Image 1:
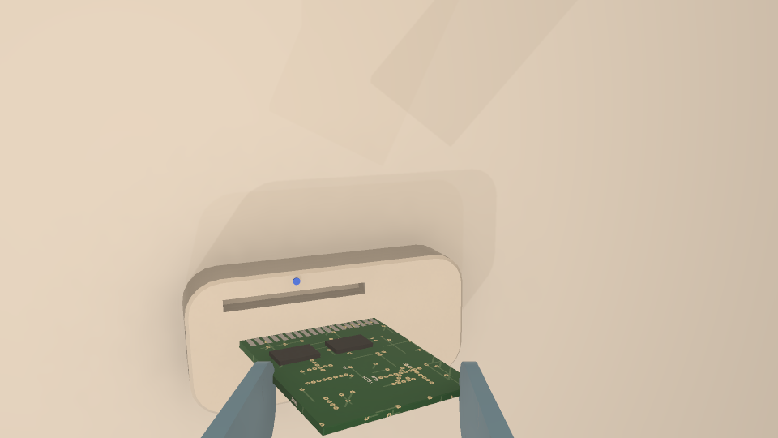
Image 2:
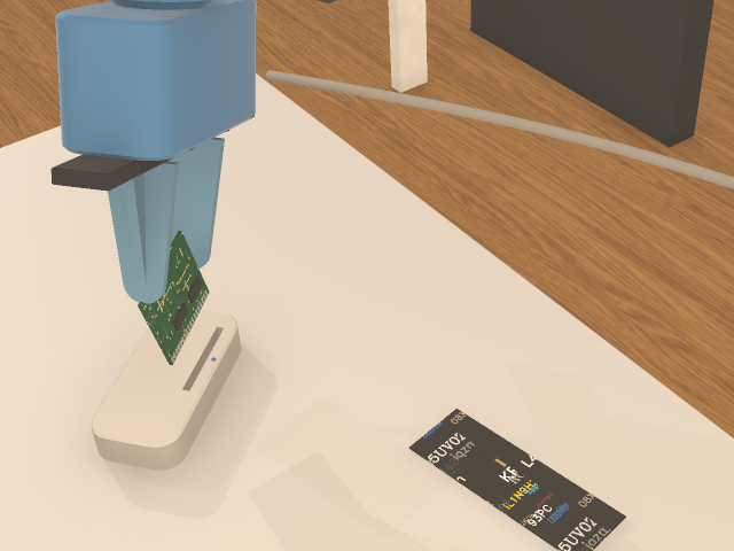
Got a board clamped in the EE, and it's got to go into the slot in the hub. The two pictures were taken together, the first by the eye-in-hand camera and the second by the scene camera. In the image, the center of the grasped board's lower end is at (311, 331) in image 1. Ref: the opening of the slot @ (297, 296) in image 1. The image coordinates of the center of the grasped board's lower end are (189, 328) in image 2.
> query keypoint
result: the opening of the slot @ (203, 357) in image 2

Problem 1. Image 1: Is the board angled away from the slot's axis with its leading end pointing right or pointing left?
left

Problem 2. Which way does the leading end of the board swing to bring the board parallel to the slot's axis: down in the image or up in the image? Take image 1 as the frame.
down

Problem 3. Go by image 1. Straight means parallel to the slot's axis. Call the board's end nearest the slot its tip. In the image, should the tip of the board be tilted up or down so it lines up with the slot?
down

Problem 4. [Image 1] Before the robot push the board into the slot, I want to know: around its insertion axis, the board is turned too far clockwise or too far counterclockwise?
Too far clockwise

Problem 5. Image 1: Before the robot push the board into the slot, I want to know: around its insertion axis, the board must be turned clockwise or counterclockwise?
Counterclockwise

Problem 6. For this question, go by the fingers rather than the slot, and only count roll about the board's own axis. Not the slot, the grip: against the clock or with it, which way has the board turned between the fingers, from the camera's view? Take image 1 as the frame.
with

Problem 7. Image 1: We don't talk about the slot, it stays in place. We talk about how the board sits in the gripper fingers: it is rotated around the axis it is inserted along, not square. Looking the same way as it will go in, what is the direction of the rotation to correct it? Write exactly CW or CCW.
CCW

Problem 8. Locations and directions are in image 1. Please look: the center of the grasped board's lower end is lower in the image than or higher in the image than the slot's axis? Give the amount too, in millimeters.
lower, 4 mm

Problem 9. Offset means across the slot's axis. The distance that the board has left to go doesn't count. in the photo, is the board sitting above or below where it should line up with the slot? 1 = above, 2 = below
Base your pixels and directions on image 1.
2

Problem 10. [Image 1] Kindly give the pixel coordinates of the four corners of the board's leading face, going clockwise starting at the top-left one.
(239, 340), (373, 317), (373, 323), (239, 347)

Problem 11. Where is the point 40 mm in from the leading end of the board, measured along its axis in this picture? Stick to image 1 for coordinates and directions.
(405, 406)

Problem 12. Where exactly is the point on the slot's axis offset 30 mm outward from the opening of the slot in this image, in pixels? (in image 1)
(325, 337)

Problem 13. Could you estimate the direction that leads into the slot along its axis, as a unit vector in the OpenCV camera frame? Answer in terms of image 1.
[-0.36, -0.19, 0.92]

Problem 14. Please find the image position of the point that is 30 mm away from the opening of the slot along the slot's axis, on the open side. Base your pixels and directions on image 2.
(193, 303)

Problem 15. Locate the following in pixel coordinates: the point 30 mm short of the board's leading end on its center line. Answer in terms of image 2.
(168, 284)

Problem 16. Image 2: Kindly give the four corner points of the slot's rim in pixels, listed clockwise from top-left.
(217, 326), (224, 327), (189, 391), (182, 389)

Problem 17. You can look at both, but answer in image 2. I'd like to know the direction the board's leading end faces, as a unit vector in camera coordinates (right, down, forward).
[0.17, 0.60, 0.78]

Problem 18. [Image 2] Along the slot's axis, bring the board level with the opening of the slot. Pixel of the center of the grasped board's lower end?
(195, 356)

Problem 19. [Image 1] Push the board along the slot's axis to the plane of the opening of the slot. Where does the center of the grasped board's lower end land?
(297, 310)
